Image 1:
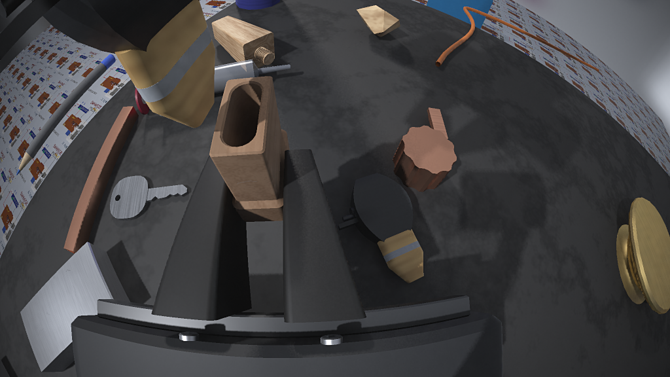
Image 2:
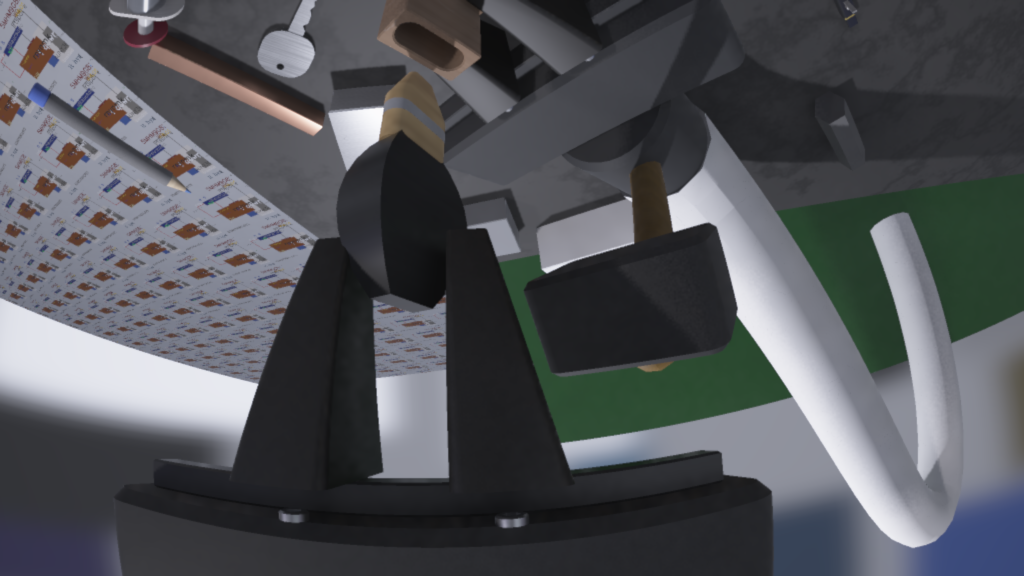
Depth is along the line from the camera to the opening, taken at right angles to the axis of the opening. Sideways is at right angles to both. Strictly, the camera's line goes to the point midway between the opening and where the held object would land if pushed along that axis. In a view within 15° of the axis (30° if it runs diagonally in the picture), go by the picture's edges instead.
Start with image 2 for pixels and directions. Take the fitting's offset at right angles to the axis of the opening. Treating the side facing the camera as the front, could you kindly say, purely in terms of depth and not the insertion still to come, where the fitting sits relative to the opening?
Behind it
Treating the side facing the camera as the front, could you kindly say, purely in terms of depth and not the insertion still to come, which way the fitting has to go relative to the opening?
Toward the front
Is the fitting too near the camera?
No
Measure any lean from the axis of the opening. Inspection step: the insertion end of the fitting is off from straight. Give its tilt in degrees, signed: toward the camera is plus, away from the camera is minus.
2°
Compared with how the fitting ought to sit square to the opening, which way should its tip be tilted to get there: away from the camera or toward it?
Away from the camera
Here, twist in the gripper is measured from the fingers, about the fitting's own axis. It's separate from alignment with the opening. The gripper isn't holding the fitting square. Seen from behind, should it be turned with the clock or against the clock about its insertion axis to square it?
It should be turned with the clock.
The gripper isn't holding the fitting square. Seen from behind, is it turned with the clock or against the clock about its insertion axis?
It's turned against the clock.
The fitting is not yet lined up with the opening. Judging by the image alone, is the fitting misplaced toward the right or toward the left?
Toward the left
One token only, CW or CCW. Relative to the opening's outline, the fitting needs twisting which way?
CCW
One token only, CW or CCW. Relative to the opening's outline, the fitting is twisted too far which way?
CW
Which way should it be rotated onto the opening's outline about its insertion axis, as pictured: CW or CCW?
CCW
